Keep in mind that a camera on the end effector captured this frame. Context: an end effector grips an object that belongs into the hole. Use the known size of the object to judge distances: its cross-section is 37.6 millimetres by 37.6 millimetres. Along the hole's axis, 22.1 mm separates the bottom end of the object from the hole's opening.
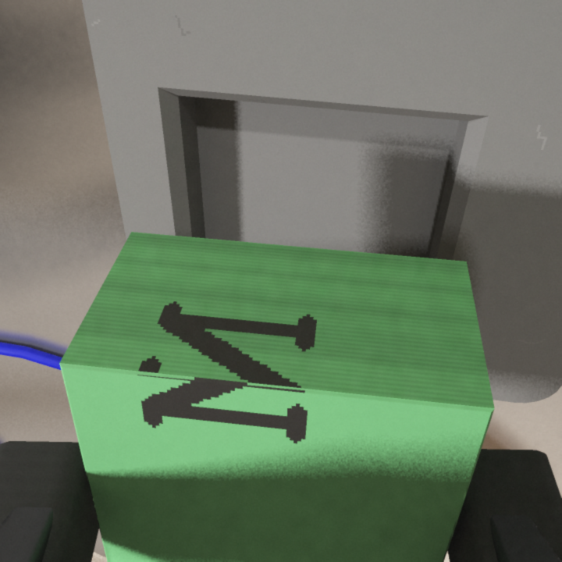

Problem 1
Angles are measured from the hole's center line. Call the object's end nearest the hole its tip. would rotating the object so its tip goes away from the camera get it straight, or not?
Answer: no

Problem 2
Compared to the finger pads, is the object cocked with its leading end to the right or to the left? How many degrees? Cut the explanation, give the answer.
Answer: right, 6°

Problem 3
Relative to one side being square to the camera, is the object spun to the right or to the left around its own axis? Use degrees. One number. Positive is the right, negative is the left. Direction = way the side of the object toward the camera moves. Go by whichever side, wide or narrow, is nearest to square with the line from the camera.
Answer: -4

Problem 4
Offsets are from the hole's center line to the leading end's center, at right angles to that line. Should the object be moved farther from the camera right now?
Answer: No

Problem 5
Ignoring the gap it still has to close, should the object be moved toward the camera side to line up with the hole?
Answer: Yes
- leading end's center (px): (289, 365)
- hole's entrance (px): (311, 231)
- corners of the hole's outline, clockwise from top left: (174, 102), (469, 129), (420, 334), (195, 307)
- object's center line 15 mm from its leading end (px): (275, 460)
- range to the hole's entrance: 9.8 cm
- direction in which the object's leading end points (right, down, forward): [0.11, -0.60, 0.79]
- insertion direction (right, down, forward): [0.15, -0.67, 0.73]
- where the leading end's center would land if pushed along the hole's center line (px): (310, 255)
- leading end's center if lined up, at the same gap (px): (290, 341)
